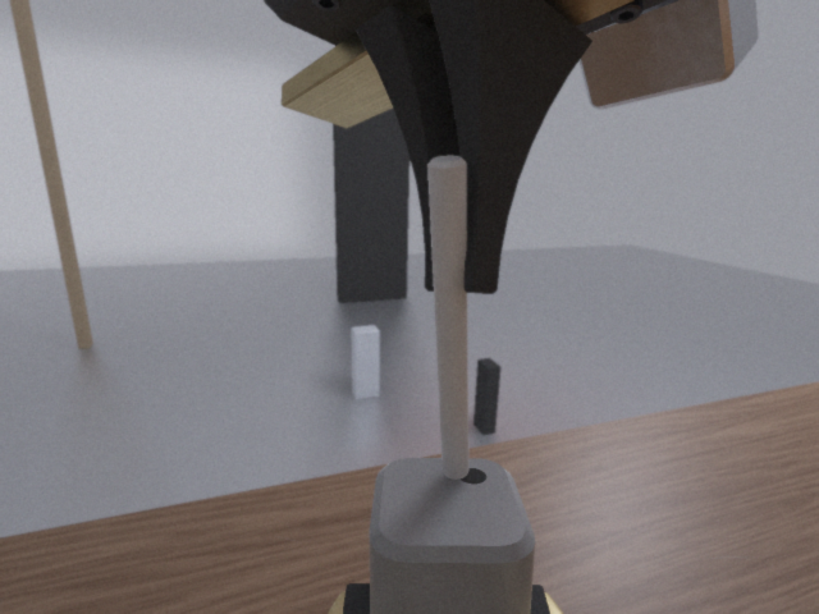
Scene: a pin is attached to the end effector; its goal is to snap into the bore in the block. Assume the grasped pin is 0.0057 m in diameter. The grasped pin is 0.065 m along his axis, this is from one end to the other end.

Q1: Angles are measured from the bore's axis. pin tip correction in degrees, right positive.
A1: -2.0
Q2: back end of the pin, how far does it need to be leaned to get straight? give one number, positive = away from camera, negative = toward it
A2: +17.1°
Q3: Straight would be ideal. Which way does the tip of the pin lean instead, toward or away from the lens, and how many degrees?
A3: Away from the lens, 17.1°
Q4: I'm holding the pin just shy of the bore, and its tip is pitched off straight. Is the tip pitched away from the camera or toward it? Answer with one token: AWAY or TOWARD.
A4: AWAY
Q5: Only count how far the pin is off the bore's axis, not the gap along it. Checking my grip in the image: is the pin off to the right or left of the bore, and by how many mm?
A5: Left, 4 mm
